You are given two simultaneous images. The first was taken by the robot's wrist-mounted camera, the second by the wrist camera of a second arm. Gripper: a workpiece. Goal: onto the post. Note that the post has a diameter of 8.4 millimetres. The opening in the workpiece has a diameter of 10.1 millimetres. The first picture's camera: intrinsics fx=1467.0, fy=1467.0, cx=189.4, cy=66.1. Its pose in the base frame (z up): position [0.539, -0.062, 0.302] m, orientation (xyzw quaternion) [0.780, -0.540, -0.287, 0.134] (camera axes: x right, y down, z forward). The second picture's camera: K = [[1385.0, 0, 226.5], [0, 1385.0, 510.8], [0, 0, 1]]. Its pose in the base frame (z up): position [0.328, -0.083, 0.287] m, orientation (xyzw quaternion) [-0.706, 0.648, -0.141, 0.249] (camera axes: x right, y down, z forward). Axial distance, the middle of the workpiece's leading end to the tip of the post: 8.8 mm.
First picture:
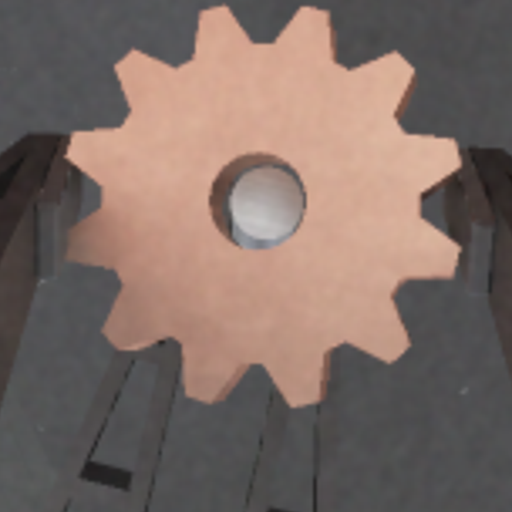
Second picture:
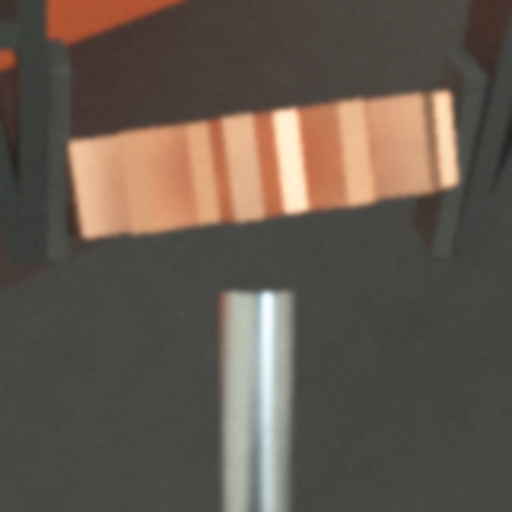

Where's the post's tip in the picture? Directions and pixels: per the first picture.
(266, 203)
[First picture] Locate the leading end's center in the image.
(268, 208)
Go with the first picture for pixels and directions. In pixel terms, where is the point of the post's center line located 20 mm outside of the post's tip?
(270, 185)
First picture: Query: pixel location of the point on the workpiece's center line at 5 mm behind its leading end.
(262, 204)
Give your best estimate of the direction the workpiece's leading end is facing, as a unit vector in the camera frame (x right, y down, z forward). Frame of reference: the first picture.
[0.17, 0.18, 0.97]
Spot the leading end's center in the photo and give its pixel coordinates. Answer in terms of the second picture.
(260, 209)
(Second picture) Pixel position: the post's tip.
(257, 291)
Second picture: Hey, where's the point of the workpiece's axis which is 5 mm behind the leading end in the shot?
(254, 162)
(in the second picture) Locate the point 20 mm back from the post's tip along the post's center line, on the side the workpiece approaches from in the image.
(258, 103)
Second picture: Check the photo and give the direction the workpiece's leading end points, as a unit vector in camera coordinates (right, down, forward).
[0.13, 0.96, 0.24]
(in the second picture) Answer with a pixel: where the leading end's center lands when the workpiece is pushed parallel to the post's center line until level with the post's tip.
(260, 292)
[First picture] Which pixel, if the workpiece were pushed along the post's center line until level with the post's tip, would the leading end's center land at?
(266, 215)
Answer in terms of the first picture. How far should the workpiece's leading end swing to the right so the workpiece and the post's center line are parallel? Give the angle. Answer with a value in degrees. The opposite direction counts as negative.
-8
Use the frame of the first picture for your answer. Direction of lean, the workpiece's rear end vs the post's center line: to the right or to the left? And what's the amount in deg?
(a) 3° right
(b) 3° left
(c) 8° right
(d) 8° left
d
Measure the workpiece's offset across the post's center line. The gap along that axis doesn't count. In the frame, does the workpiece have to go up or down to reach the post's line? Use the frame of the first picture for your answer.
It has to go up in the frame.
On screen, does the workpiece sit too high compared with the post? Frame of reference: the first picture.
No
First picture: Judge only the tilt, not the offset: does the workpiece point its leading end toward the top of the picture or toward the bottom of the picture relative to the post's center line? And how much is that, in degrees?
0°
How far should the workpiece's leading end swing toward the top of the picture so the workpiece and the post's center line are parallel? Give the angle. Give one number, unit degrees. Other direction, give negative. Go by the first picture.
0
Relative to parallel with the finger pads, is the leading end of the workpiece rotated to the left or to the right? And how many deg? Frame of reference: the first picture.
right, 8°
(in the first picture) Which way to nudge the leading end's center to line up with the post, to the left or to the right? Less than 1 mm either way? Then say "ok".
ok
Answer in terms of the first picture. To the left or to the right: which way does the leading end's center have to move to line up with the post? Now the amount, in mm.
right, 0.1 mm
